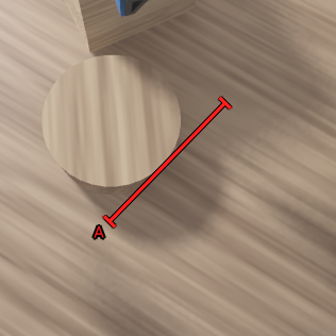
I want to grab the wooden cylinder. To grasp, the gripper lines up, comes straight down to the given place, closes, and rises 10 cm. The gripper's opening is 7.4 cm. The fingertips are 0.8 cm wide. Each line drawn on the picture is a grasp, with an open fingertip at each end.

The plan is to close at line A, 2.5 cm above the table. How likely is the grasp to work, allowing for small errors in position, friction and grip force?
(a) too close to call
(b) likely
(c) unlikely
c
